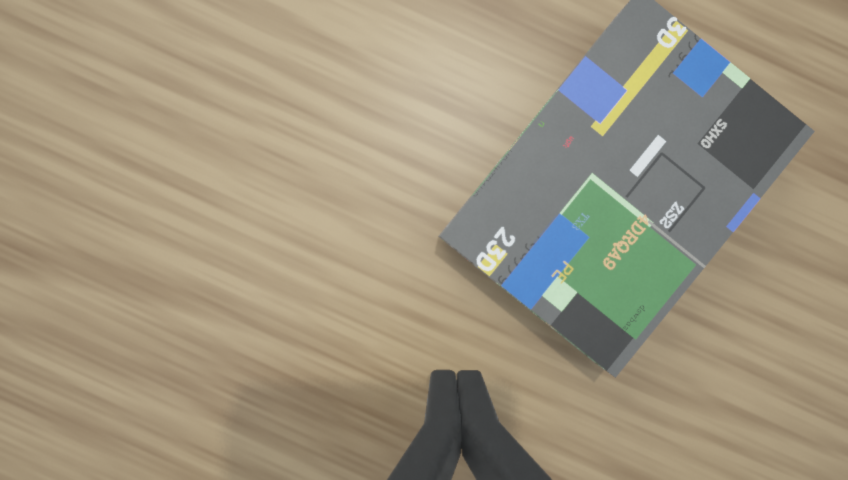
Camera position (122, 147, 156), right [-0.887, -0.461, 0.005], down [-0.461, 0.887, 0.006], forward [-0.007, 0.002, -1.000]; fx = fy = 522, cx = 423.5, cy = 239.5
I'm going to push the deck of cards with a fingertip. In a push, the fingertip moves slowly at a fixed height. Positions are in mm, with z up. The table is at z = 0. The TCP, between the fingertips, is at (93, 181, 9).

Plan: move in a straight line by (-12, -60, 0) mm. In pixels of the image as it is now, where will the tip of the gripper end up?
(590, 220)

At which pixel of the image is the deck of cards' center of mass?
(615, 186)

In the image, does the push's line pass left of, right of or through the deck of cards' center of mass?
Through it

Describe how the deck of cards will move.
It slides along with almost no turn.

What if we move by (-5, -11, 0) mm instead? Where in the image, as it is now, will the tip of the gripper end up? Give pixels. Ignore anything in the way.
(490, 363)

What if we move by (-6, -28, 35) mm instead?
(551, 335)

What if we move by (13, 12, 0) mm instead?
(396, 404)
